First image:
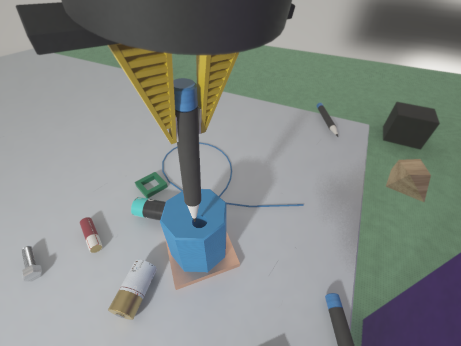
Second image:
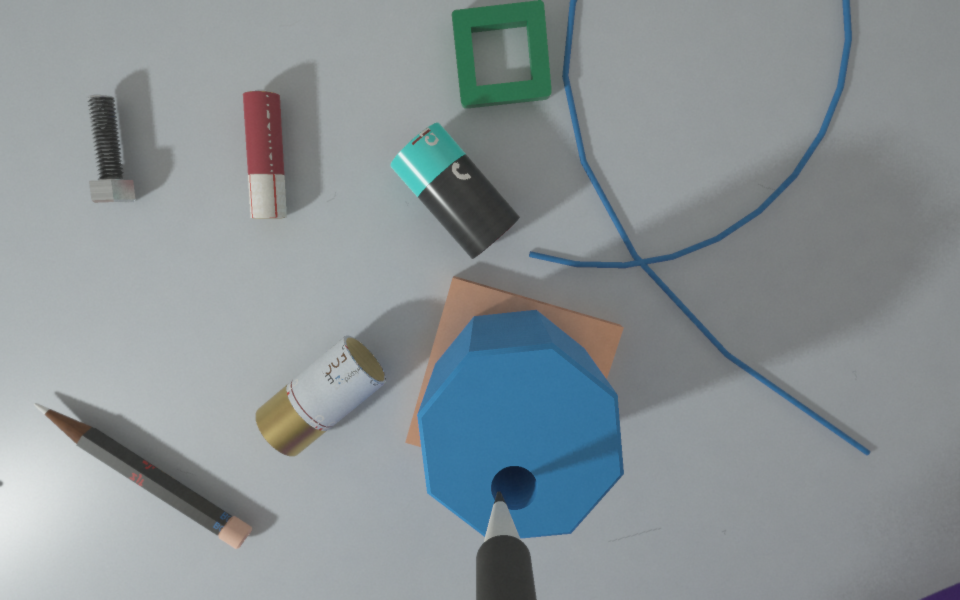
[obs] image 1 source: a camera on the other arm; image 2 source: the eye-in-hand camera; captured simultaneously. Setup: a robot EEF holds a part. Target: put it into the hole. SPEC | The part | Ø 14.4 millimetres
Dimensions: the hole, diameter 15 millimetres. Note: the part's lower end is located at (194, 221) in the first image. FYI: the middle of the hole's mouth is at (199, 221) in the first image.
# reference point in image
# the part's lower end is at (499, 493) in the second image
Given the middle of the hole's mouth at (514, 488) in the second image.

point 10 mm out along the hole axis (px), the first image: (198, 215)
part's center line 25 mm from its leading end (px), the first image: (193, 205)
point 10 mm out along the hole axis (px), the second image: (515, 502)
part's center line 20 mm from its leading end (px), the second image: (501, 529)
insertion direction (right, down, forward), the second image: [0.01, -0.14, 0.99]
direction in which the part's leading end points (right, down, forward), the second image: [0.00, -0.20, 0.98]
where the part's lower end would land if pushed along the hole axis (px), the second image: (498, 487)
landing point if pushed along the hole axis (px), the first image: (195, 224)
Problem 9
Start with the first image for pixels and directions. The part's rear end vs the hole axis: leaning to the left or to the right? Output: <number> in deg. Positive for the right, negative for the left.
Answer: 2
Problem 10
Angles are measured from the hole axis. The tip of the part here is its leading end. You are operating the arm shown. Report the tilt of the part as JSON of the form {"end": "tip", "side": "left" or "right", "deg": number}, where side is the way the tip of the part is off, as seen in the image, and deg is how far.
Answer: {"end": "tip", "side": "left", "deg": 2}
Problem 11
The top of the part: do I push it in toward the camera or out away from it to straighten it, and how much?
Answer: Out away from the camera, 3 degrees
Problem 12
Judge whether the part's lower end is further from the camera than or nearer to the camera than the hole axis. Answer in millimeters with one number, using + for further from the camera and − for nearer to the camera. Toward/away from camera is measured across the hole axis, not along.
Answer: -1.9
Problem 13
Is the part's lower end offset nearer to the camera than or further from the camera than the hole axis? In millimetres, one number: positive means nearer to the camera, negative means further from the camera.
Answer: 1.9
